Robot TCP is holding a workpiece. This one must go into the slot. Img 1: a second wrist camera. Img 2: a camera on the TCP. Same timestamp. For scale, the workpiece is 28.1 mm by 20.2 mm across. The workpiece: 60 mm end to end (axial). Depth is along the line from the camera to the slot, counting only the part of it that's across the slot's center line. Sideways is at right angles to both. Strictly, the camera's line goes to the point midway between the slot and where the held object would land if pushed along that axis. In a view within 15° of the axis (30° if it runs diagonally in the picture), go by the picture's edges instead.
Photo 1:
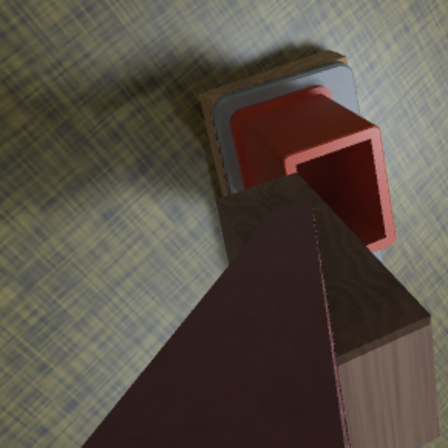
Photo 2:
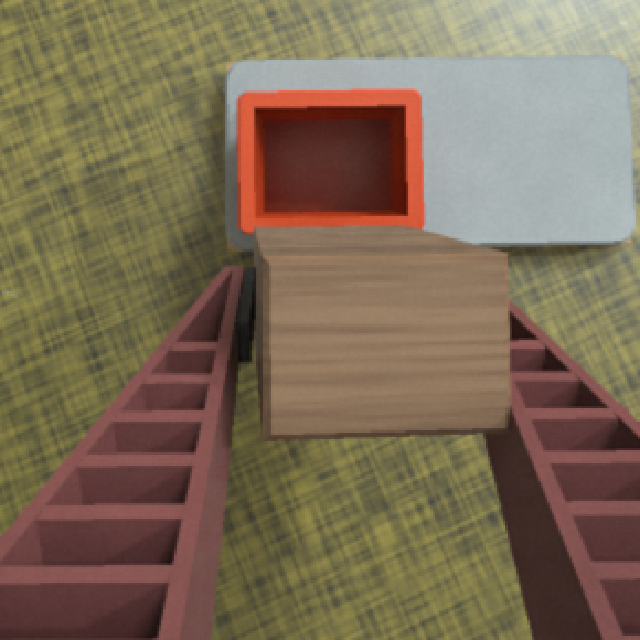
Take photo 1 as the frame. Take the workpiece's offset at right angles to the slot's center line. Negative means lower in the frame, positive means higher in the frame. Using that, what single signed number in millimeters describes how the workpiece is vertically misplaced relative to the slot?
-18.9 mm
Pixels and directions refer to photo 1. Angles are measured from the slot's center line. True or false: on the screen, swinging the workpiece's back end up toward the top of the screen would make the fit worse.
False
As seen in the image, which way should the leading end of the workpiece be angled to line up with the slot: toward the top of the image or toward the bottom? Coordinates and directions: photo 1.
bottom
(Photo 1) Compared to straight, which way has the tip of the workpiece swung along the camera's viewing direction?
Toward the camera
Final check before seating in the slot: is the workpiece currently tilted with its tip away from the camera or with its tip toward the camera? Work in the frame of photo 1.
It is tilted with its tip 4° toward the camera.
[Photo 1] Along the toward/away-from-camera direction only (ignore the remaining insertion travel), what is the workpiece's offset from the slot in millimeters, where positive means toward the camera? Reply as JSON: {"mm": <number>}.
{"mm": 11.3}
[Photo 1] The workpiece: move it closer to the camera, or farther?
Farther
